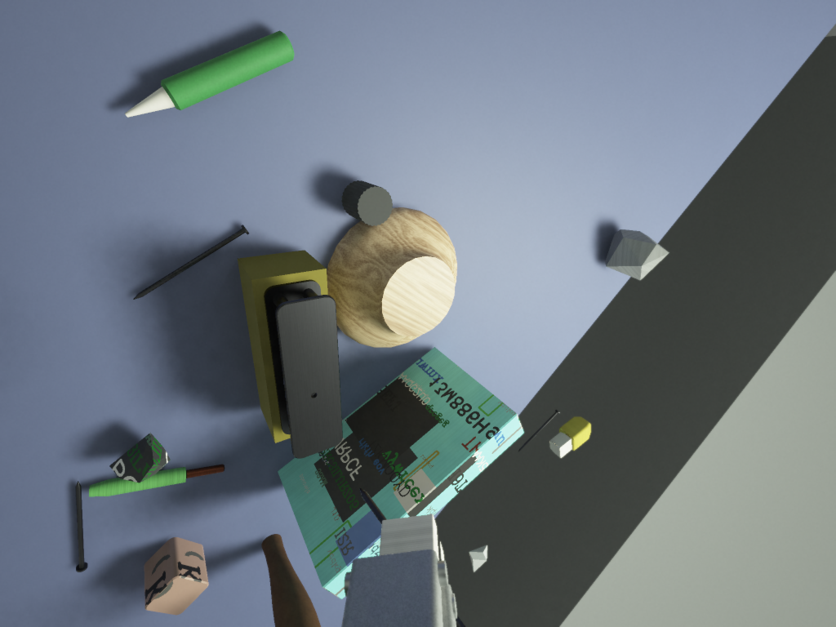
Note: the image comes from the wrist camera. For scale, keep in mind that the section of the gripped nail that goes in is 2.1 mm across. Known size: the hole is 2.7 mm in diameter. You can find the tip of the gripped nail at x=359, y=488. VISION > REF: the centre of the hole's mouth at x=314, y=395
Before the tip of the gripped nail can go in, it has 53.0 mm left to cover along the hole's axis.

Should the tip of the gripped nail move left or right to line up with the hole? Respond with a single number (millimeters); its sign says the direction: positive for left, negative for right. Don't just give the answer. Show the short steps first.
Leading end at x=359, y=488, hole at x=314, y=395
Gap along the axis ≈ 53.0 mm
Pushed straight in, it lands at x=307, y=398
Its miss has a component of 7.3 px left
Scale that way ≈ 2.51 px/mm
Offset = 7.3 / 2.51 = 2.9 mm
Final answer: -2.9
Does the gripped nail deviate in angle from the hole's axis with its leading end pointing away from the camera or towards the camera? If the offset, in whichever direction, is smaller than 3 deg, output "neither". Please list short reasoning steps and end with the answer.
If it were straight, the gripped nail would be seen about 52° from end-on
It's seen about 51° from end-on
Its tail end leans 52 - 51 = 1° towards the camera, so its leading end points away from the camera
Final answer: neither
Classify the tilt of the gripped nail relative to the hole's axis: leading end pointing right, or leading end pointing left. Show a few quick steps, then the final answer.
Leading end at x=359, y=488
30 mm back along its center line: x=413, y=561
If it were straight, that would be at x=406, y=568
The difference has a component of 8.9 px right
At about 4.02 px/mm, that's 8.9 / 4.02 = 2.2 mm
Its tail end leans asin(2.2 / 30) = 4° that way, so its leading end points left
Final answer: Left
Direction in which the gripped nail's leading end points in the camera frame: [-0.57, -0.33, 0.75]
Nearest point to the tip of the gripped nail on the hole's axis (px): x=368, y=483
